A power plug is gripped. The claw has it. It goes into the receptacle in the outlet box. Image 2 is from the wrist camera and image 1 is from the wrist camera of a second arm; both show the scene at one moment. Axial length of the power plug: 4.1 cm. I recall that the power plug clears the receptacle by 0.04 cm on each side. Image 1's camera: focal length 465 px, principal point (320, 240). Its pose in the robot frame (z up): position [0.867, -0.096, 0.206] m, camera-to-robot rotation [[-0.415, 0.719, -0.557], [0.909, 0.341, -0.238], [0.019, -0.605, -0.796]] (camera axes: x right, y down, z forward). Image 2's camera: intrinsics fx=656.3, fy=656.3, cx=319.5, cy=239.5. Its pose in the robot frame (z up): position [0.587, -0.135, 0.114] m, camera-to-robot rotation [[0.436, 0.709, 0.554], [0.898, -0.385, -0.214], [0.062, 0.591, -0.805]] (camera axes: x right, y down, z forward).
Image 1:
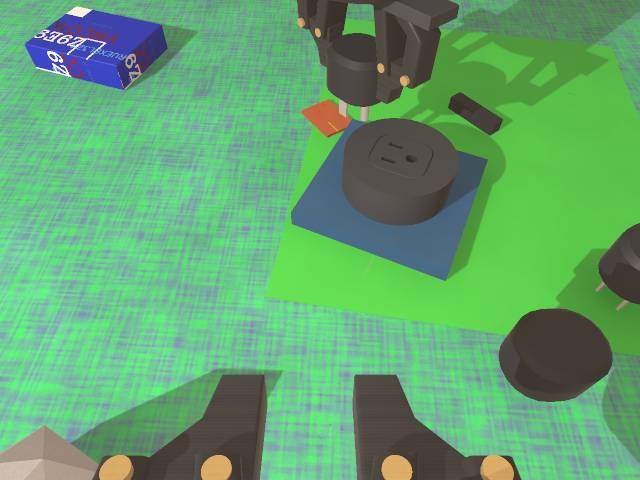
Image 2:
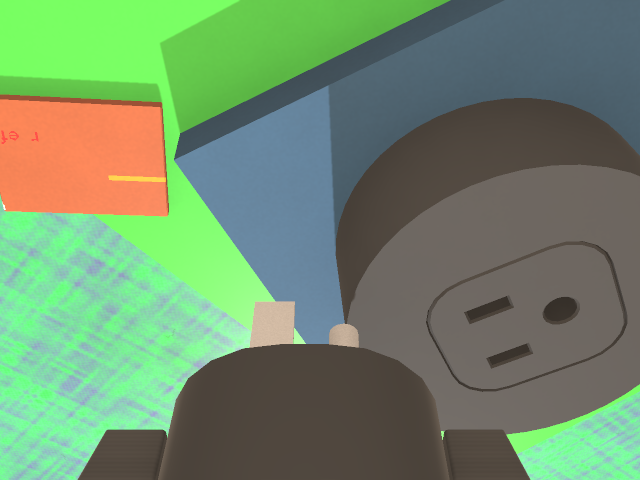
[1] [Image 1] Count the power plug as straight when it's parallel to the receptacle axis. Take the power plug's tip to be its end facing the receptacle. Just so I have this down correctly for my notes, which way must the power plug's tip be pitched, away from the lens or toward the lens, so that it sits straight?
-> Away
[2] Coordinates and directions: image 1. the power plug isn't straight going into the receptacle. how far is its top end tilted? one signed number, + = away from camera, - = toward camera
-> +2°
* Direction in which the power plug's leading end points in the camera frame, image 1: [0.02, 0.64, 0.77]
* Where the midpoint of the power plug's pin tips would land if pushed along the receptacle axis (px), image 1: (357, 118)
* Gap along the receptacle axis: 2.3 mm
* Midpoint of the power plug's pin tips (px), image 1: (357, 114)
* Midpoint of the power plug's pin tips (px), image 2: (307, 332)
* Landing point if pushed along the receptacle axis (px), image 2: (307, 322)
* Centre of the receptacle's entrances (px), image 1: (401, 155)
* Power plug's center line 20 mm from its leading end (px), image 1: (358, 83)
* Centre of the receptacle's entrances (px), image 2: (528, 323)
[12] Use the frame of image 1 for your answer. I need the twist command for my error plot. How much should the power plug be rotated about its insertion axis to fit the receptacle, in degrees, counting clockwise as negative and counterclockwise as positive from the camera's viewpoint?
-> 26°
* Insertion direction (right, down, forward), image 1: [-0.02, 0.61, 0.80]
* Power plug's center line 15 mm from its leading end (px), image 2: (306, 404)
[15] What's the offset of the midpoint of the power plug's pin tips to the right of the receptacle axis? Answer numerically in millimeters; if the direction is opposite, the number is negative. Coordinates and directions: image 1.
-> -27.5
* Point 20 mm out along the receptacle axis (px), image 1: (407, 125)
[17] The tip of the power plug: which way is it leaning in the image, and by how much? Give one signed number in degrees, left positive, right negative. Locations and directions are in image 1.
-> -3°
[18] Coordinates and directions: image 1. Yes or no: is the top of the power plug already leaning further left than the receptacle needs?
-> yes
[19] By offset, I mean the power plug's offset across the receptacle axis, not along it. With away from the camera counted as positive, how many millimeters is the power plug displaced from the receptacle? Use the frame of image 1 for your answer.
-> 26.6 mm
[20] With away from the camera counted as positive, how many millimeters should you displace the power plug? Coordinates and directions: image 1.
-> -26.6 mm
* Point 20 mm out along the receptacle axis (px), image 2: (570, 416)
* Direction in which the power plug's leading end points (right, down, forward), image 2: [0.00, -0.59, 0.81]
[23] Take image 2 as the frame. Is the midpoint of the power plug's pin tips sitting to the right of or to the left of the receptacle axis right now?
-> Left
